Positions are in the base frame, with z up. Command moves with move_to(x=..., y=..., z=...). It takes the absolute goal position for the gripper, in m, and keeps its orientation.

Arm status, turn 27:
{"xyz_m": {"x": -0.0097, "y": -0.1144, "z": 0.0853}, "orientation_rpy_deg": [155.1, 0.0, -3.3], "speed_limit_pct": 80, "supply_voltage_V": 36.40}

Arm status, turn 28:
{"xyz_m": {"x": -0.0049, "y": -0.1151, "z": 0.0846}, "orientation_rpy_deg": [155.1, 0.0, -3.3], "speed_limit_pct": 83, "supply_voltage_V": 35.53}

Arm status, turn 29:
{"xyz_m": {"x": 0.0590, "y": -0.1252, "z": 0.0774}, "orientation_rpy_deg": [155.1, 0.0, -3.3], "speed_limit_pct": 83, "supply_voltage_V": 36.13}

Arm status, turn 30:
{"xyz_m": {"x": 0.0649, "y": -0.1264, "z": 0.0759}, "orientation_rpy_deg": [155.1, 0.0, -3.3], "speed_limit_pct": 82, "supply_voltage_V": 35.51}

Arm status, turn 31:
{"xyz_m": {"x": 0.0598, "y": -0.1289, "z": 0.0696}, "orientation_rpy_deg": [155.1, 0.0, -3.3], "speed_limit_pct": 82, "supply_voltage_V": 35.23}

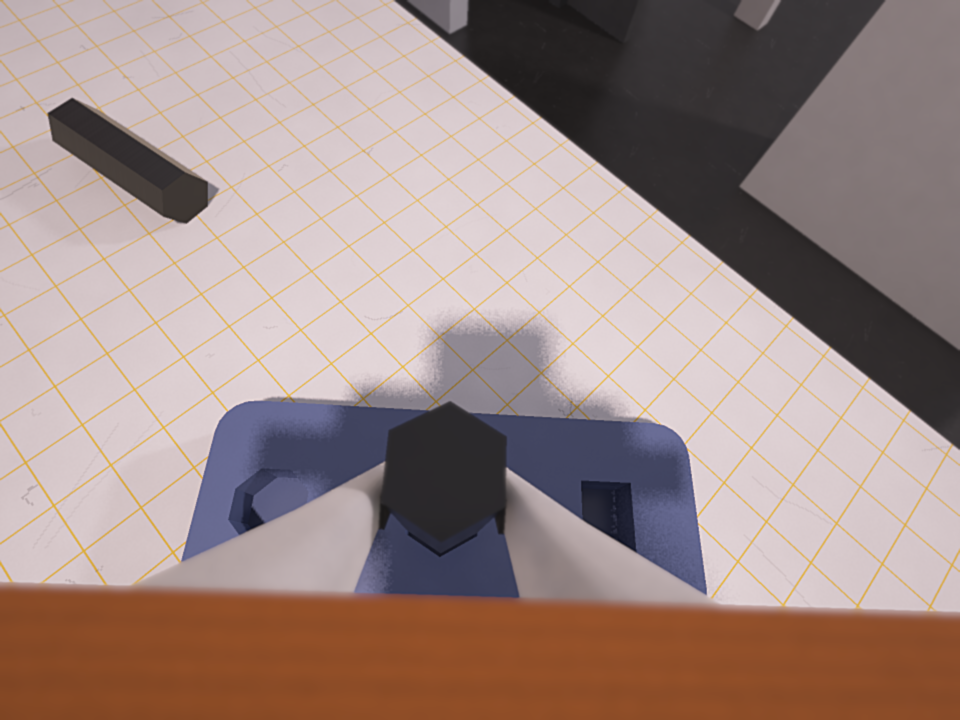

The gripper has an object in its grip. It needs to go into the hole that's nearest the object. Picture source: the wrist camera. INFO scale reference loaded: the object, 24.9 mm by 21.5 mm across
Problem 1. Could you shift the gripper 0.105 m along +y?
move_to(x=0.0598, y=-0.0239, z=0.0696)
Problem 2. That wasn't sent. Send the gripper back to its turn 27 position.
move_to(x=-0.0097, y=-0.1144, z=0.0853)
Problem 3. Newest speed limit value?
82%
